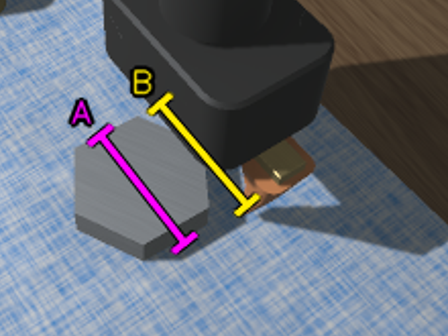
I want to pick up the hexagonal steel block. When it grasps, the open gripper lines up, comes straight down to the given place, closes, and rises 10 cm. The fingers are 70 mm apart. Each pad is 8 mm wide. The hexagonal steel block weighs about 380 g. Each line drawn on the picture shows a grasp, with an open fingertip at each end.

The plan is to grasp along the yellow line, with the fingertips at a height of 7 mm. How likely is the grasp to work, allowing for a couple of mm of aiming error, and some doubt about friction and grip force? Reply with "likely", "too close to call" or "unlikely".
unlikely
